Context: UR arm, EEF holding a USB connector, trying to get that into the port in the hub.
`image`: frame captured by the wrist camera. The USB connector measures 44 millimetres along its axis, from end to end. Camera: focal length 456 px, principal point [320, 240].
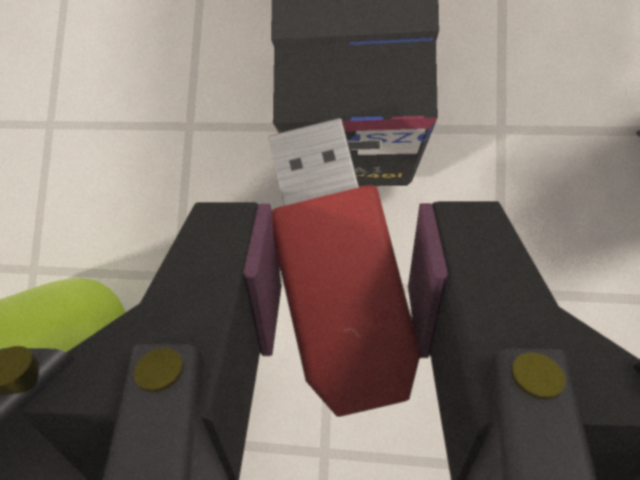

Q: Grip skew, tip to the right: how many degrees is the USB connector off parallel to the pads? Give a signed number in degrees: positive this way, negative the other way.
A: -13.8
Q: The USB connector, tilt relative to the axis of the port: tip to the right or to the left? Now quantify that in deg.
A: Left, 13.8°
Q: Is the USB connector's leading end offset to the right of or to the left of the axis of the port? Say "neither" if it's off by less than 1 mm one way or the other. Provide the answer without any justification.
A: Left
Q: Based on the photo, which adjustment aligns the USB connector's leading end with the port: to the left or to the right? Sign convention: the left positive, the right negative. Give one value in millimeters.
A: -7.6
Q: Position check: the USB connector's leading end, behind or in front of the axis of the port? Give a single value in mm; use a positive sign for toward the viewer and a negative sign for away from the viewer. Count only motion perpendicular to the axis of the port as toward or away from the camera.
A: +15.0
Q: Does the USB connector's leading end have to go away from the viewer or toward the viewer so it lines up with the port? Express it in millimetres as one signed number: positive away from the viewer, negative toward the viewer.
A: +15.0
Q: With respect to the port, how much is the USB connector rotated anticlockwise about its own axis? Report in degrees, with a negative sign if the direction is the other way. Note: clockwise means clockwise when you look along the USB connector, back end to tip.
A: -3.0
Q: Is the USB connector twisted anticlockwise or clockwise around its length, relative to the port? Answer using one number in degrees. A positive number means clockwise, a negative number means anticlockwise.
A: +3.0
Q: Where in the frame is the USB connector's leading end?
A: [305, 131]
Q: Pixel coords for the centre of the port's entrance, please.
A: [347, 145]
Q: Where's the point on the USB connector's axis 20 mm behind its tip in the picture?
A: [334, 250]
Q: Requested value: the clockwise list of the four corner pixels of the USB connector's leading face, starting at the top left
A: [267, 135], [341, 117], [341, 127], [271, 144]
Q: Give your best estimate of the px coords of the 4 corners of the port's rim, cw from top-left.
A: [314, 142], [380, 140], [380, 148], [317, 150]
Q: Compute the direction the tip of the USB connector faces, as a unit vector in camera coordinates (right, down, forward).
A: [-0.23, -0.96, 0.13]
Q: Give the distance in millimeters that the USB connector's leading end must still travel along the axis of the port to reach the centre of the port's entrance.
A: 2.5 mm
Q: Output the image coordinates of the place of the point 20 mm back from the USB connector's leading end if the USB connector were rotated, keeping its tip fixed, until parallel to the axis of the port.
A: [304, 253]
